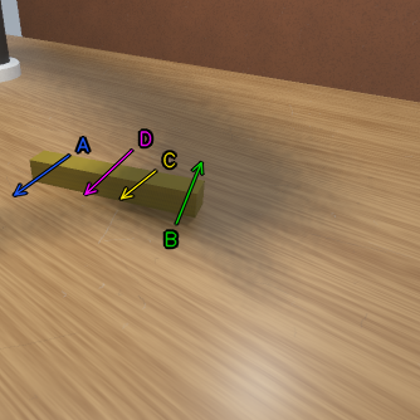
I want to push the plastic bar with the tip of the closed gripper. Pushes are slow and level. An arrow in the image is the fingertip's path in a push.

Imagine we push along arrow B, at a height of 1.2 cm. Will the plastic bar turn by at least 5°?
Yes.
